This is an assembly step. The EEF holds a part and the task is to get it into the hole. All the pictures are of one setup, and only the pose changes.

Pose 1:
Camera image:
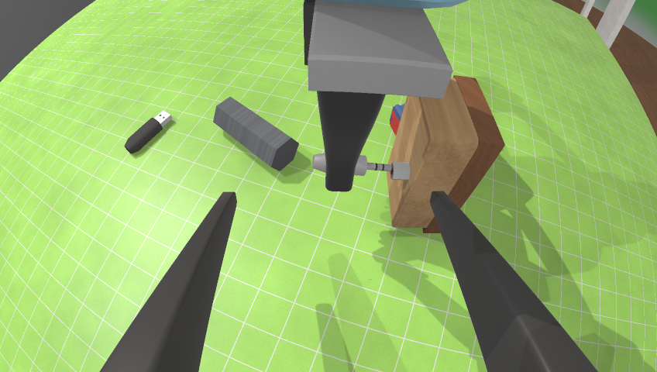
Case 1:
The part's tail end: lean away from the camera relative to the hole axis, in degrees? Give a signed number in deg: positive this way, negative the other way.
-10
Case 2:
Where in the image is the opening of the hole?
(392, 170)
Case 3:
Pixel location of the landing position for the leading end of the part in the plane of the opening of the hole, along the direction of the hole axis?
(391, 168)
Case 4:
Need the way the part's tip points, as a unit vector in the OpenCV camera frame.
[0.98, 0.07, 0.19]
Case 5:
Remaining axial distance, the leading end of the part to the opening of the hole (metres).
0.0004 m

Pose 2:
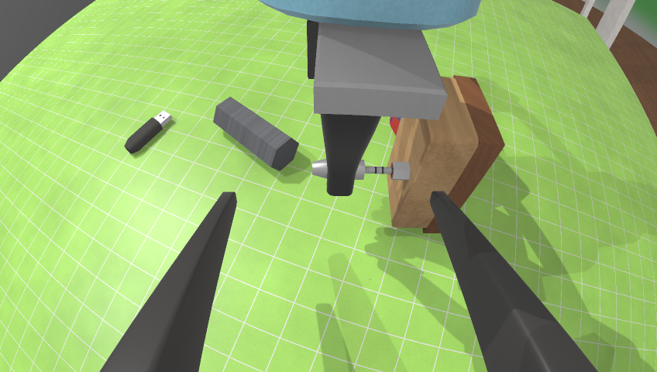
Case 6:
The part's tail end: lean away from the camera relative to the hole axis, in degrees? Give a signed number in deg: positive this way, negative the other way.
0
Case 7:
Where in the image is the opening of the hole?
(392, 170)
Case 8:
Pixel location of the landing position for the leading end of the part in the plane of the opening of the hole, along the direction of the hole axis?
(392, 170)
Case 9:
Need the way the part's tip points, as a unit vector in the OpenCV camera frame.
[1.00, 0.03, 0.02]
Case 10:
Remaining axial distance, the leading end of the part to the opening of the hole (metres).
0.0001 m

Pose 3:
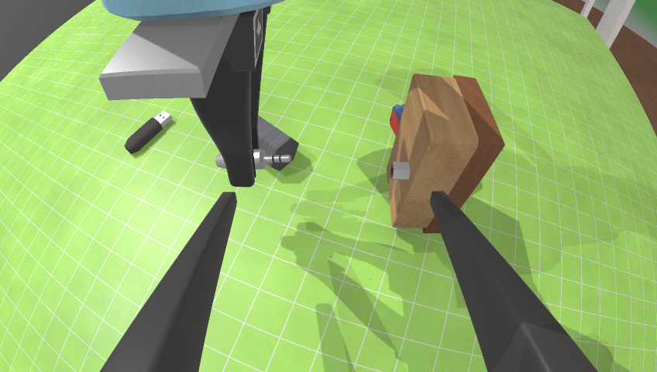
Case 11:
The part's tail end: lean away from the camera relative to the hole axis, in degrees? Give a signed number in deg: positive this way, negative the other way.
11
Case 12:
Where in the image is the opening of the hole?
(392, 170)
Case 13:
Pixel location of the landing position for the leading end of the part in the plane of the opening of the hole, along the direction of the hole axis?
(394, 161)
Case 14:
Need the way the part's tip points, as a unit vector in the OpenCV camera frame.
[0.99, 0.00, -0.17]
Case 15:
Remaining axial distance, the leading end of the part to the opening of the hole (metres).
0.0491 m

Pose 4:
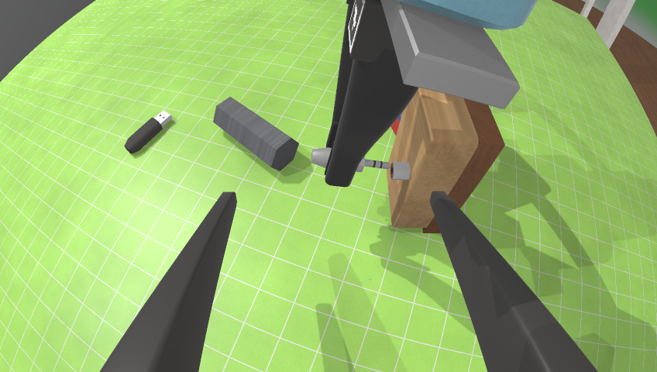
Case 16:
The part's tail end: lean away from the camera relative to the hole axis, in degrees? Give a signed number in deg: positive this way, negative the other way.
-7
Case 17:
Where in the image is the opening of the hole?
(392, 170)
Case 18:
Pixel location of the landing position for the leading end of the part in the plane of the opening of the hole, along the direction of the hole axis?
(391, 166)
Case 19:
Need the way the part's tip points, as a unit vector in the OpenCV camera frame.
[0.98, 0.11, 0.14]
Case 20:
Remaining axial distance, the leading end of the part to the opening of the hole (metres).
0.0010 m

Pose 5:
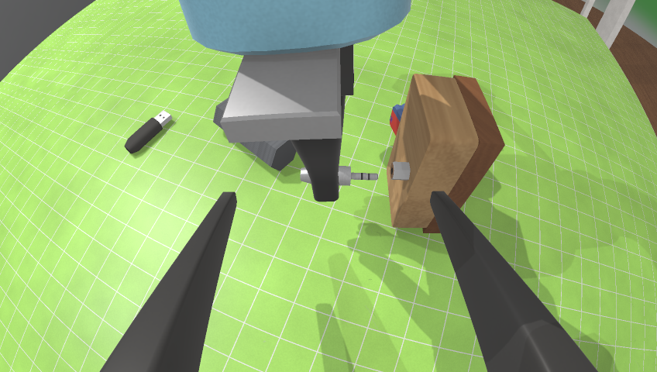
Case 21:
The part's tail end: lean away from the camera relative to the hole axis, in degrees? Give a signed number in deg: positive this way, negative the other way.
0
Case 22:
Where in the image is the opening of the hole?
(392, 170)
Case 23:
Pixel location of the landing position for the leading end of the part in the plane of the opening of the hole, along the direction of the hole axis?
(389, 177)
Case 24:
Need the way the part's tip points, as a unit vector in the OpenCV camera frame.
[1.00, 0.03, 0.02]
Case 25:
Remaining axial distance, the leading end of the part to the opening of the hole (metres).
0.0061 m

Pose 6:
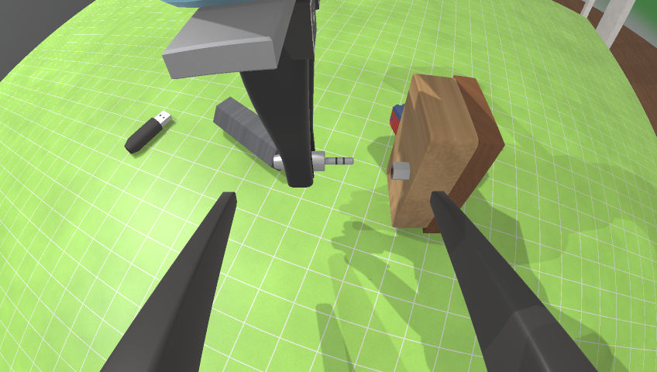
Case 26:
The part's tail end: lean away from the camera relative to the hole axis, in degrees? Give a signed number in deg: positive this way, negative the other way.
3
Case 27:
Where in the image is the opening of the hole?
(392, 170)
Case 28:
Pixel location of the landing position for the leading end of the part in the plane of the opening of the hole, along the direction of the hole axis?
(391, 162)
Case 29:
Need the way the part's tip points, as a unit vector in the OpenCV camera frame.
[1.00, -0.01, -0.04]
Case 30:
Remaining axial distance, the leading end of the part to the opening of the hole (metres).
0.0191 m

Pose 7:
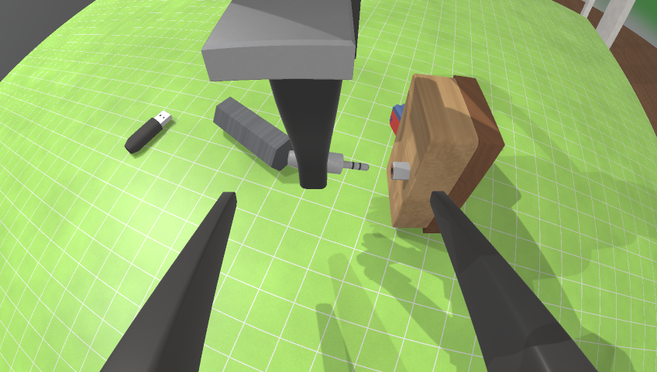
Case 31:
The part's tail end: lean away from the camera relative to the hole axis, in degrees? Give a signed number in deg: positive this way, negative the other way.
-13
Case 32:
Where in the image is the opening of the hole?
(392, 170)
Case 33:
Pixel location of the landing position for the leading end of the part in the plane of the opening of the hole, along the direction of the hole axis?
(392, 168)
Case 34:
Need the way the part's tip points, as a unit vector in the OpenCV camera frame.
[0.96, 0.10, 0.25]
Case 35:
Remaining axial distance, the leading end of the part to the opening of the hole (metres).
0.0120 m

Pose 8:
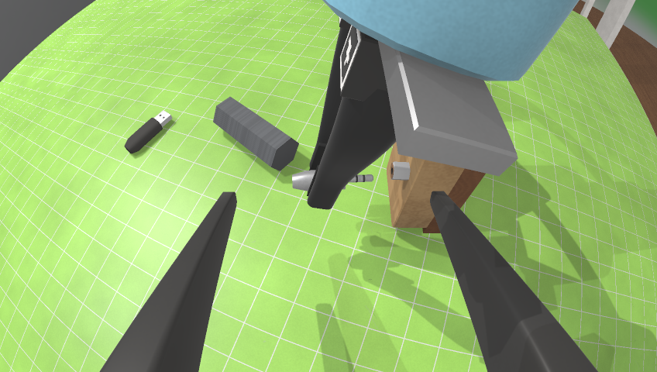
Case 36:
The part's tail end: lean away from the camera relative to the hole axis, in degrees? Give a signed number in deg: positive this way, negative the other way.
-5
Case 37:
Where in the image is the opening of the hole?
(392, 170)
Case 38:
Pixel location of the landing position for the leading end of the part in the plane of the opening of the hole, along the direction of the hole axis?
(392, 178)
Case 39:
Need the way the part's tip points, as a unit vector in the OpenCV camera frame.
[0.99, -0.05, 0.10]
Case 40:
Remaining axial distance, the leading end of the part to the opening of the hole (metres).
0.0096 m
